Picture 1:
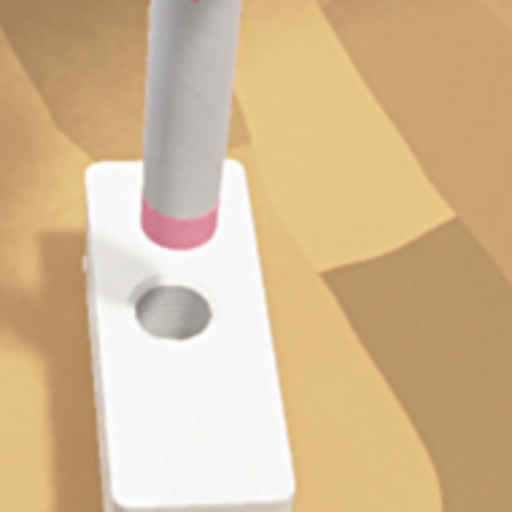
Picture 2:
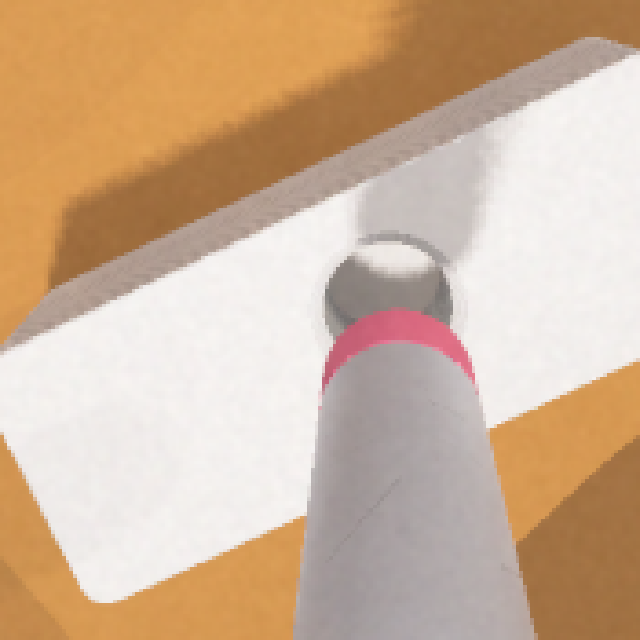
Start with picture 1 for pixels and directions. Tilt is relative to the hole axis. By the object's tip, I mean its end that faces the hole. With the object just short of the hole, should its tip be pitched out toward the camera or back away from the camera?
Out toward the camera
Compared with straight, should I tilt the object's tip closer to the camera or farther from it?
Closer to the camera.
